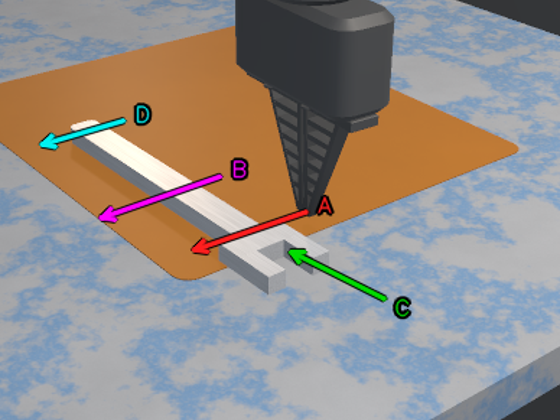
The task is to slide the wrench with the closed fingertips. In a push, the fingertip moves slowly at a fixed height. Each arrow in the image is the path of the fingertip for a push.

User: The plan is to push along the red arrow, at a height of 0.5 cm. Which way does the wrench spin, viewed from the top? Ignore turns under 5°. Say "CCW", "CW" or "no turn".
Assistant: CW
